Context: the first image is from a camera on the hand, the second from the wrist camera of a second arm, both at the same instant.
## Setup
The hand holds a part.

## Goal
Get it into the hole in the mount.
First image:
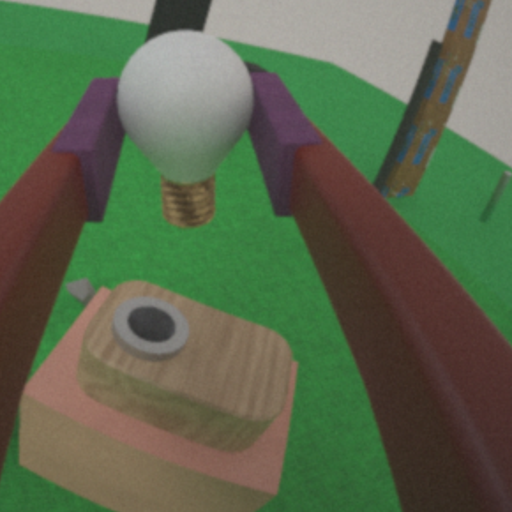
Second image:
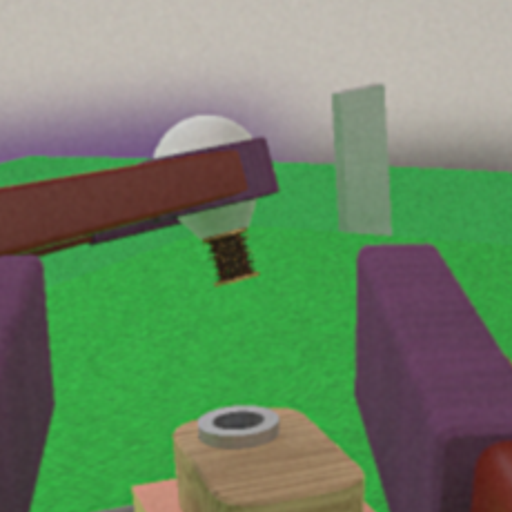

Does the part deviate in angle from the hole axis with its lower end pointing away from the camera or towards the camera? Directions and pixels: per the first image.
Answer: away
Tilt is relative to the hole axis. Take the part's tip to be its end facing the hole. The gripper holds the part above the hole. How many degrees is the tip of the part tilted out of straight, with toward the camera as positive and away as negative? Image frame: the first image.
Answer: -5°
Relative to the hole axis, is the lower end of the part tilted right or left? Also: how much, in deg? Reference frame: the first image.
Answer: 16° right
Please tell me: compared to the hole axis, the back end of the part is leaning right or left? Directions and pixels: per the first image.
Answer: left
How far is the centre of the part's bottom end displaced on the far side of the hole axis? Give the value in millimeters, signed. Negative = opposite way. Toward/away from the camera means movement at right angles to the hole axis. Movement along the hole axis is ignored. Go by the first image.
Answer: 2.9
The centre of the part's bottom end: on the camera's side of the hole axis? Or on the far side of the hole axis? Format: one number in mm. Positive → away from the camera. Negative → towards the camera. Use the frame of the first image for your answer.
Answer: 2.9
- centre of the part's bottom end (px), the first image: (188, 214)
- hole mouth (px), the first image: (151, 323)
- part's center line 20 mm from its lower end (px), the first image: (186, 146)
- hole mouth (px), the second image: (238, 420)
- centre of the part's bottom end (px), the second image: (237, 281)
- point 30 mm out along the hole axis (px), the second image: (231, 320)
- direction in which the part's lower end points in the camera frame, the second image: [0.26, 0.96, 0.04]
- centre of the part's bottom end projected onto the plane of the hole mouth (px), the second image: (246, 418)
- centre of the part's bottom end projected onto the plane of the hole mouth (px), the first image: (152, 317)
